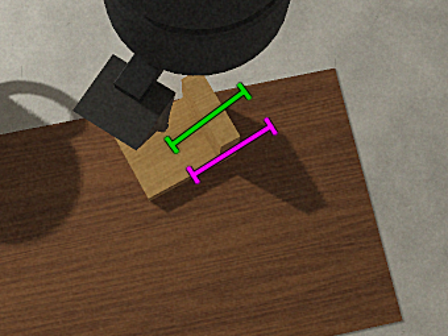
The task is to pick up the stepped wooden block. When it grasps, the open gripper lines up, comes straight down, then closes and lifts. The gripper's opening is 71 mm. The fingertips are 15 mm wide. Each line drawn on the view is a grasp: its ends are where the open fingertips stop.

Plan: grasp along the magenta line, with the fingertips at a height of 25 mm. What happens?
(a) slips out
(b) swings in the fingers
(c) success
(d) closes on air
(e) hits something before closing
c
